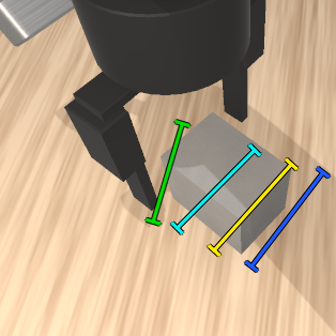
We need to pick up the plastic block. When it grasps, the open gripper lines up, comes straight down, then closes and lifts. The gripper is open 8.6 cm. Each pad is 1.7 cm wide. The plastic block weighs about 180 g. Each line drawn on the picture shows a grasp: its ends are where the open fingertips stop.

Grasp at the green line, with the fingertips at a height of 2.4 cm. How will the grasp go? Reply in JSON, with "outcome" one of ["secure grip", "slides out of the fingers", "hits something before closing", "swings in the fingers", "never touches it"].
{"outcome": "slides out of the fingers"}
